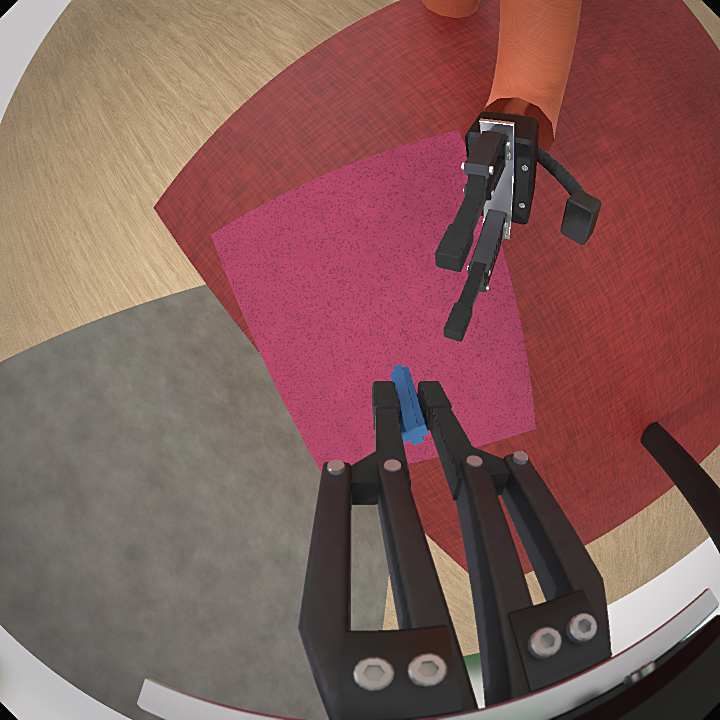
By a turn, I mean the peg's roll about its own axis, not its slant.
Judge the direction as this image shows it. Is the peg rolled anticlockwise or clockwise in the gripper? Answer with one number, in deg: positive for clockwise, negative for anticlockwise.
-24
